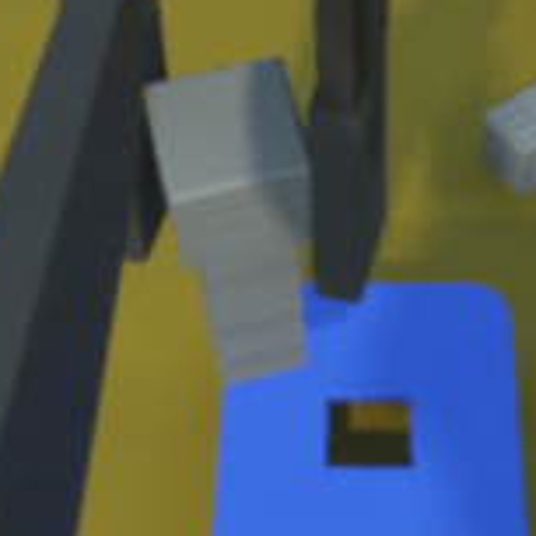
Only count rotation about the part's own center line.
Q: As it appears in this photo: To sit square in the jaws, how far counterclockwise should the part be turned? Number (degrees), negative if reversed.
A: -28.5
